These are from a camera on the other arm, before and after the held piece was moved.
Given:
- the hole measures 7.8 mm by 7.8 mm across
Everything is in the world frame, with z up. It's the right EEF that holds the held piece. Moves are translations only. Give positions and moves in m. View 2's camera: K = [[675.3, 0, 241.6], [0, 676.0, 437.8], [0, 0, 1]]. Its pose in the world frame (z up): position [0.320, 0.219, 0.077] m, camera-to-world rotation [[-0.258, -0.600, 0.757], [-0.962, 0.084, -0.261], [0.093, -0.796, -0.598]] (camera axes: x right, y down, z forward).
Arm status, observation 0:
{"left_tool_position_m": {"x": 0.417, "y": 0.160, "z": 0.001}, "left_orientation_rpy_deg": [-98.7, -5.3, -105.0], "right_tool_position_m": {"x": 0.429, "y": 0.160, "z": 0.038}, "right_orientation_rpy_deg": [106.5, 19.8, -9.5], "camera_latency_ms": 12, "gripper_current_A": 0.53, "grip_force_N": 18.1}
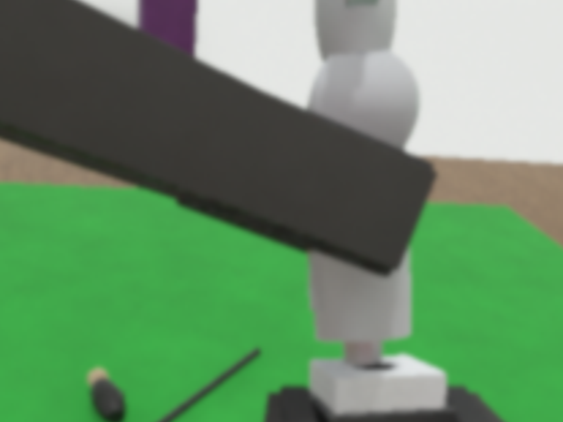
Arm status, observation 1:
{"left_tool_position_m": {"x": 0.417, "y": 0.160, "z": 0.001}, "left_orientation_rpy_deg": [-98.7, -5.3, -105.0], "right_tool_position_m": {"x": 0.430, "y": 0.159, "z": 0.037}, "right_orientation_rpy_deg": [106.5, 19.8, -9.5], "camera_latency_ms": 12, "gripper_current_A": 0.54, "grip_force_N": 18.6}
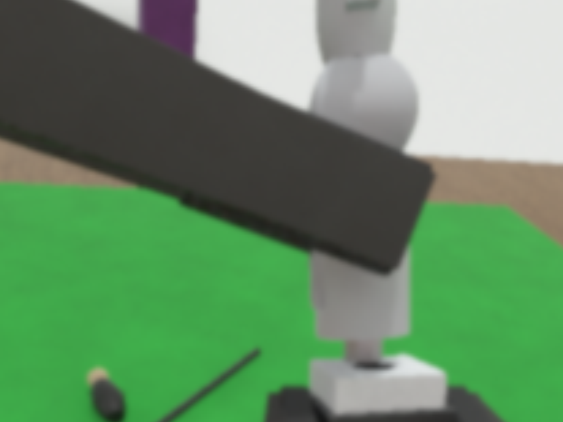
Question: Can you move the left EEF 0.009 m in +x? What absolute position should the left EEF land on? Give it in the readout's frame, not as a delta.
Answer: {"x": 0.426, "y": 0.160, "z": 0.001}
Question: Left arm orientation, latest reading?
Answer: [-98.7, -5.3, -105.0]
